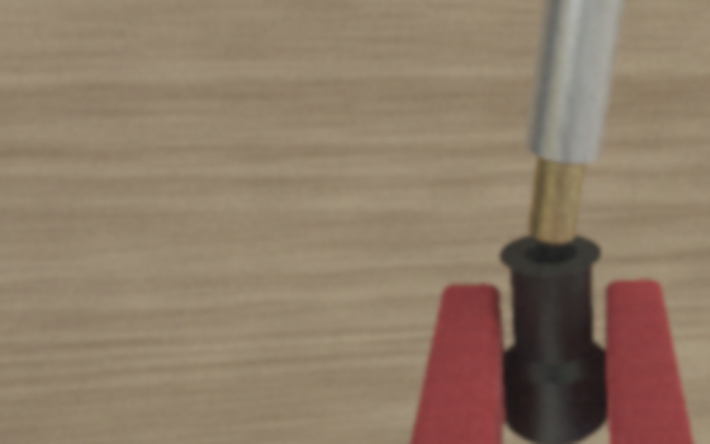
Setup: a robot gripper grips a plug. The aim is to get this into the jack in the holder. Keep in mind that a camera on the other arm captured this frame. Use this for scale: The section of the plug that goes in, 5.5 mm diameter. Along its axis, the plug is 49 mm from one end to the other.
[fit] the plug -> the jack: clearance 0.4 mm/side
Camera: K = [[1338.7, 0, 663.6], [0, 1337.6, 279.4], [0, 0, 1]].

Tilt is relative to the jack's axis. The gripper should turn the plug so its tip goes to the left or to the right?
So the tip goes to the right.
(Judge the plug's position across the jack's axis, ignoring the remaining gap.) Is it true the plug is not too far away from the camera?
Yes
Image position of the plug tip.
(549, 238)
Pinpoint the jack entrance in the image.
(550, 253)
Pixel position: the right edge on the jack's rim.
(577, 252)
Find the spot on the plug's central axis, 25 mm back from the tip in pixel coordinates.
(580, 26)
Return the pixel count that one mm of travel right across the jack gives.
8.6
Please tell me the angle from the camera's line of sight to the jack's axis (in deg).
65°
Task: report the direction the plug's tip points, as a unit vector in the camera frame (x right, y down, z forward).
[-0.16, 0.90, 0.41]
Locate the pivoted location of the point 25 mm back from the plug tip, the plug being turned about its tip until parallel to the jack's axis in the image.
(542, 24)
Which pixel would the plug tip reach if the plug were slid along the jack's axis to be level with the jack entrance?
(550, 259)
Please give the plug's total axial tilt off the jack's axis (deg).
9°
